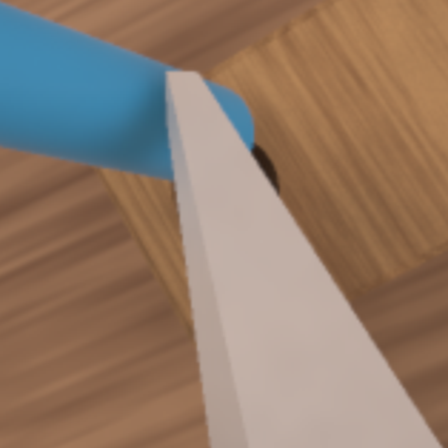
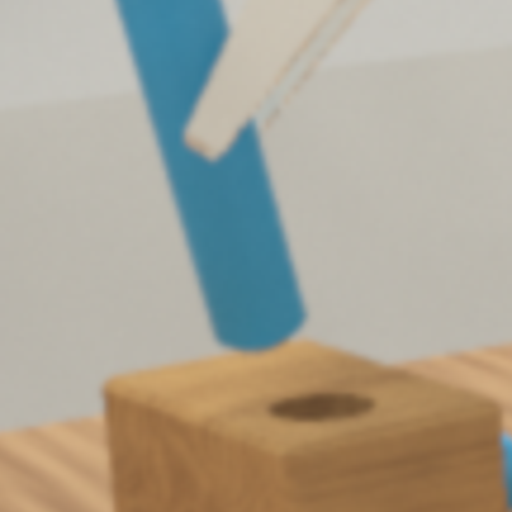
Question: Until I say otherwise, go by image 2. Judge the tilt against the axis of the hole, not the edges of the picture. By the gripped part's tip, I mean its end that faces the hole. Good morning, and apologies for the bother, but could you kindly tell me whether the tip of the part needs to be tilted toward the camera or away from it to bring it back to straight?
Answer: Toward
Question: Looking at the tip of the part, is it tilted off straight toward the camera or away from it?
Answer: Away
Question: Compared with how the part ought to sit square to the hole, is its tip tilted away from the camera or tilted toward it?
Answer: Away from the camera
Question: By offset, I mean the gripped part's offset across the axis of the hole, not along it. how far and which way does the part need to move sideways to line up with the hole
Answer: 10 mm right
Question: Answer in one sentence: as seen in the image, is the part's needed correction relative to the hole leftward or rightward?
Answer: Its needed correction is rightward.
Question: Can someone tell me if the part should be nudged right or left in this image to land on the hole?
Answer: It should be nudged right.
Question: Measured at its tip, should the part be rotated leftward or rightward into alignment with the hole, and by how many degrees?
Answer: Leftward, 9°
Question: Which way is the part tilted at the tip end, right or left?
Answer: Right
